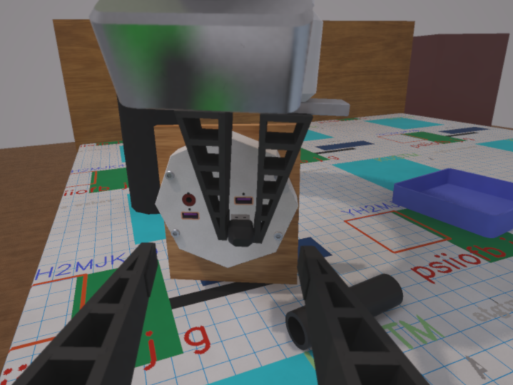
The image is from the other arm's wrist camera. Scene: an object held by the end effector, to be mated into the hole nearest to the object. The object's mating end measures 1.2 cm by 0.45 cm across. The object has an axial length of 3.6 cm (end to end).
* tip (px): [240, 217]
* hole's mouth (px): [243, 200]
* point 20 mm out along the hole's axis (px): [240, 212]
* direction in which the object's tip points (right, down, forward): [-0.01, -0.28, 0.96]
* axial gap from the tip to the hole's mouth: 25.8 mm
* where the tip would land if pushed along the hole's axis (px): [243, 202]
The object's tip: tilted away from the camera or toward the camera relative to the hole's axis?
away
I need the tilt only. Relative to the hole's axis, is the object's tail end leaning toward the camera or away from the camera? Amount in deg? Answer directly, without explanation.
toward, 4°
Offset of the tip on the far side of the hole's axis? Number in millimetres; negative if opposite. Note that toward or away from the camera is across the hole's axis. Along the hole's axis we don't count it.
+1.0
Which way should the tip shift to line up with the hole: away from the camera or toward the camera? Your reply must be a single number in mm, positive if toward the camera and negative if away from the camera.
+1.0
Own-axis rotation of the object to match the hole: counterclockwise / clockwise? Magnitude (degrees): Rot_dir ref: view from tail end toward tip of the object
counterclockwise, 3°
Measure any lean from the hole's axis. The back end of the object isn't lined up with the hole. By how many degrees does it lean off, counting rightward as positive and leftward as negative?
+7°
